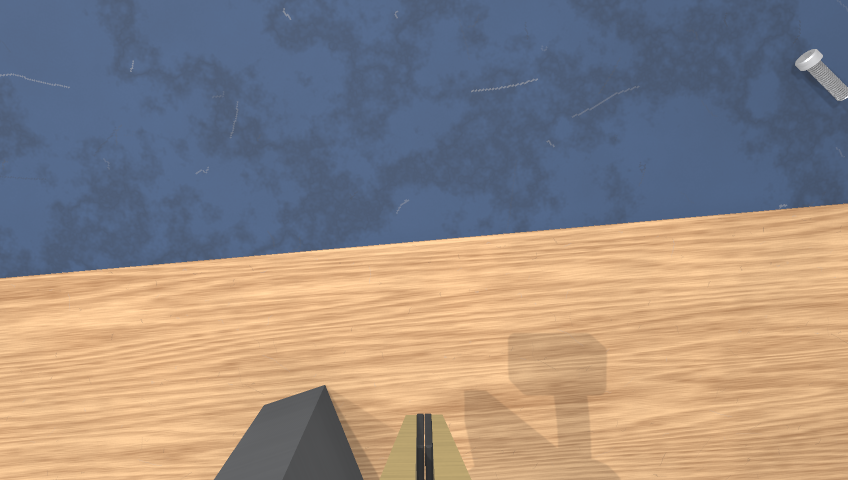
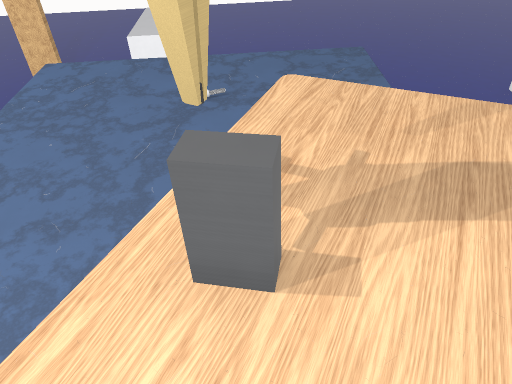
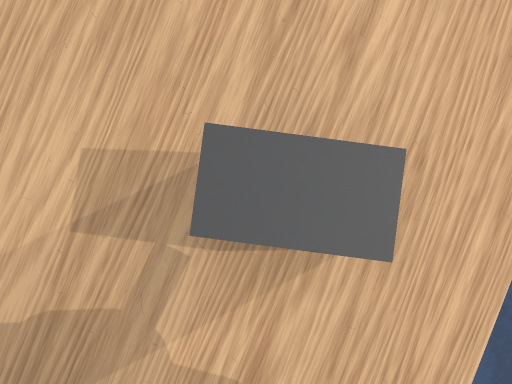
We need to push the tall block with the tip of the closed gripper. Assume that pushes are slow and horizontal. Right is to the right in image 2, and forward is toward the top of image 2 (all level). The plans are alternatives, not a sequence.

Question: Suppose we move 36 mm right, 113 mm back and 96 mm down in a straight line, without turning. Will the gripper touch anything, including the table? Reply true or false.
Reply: true

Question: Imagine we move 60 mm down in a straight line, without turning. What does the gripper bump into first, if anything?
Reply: Nothing
